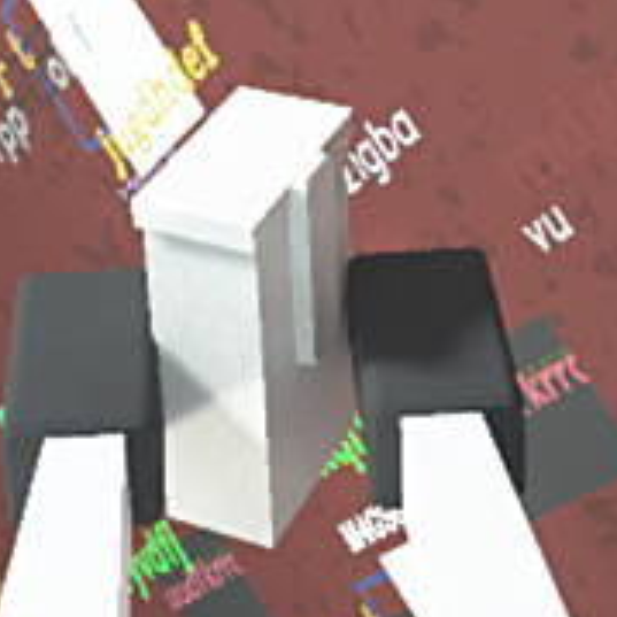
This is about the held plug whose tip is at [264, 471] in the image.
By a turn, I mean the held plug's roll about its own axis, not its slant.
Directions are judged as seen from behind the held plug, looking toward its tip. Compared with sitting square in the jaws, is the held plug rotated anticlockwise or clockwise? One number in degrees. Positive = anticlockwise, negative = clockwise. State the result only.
-28

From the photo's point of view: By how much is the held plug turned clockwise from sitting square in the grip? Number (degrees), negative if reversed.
28

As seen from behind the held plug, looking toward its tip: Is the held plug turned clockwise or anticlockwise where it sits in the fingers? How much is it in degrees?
Clockwise, 28°

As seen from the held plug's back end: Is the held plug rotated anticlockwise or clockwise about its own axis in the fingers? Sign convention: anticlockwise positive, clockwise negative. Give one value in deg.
-28
